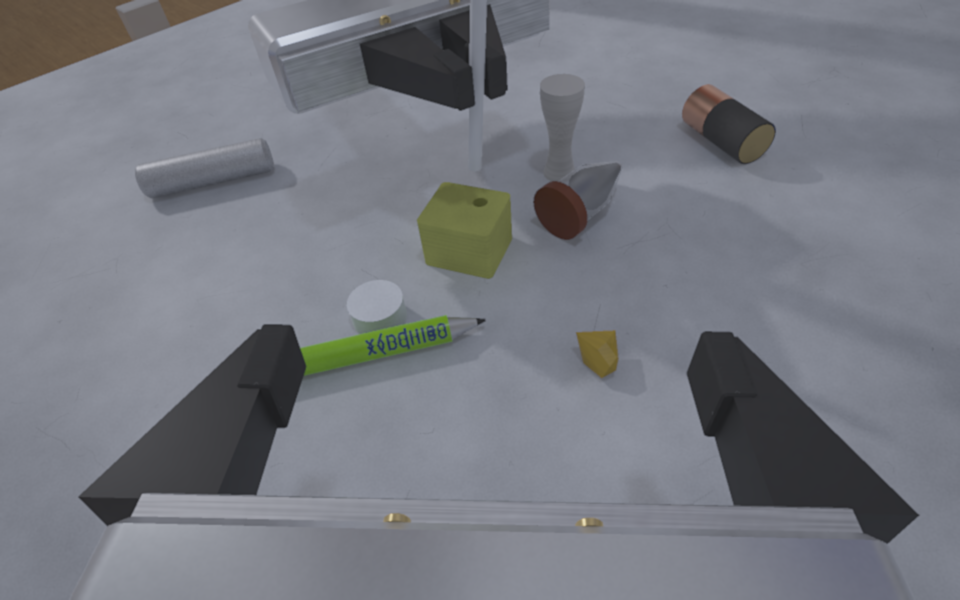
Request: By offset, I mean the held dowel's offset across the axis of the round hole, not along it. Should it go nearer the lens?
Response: No
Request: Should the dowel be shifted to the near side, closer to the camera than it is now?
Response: No
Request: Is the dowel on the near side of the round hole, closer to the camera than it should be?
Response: Yes
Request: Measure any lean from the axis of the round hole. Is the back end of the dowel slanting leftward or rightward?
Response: It slants rightward.
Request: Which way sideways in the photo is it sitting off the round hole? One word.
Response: left
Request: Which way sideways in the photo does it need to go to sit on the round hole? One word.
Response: right
